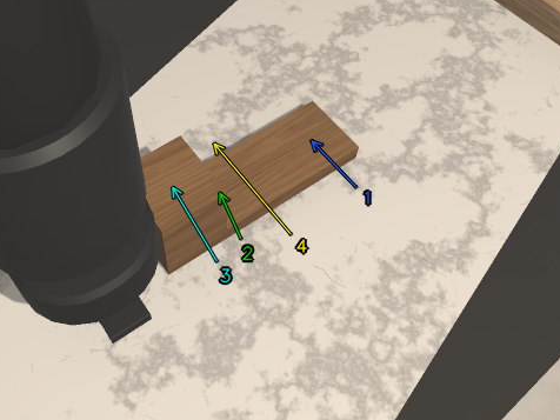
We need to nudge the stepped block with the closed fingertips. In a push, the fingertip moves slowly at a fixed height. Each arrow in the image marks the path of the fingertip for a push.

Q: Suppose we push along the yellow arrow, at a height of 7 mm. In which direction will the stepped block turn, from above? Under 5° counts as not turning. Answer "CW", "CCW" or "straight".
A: CCW
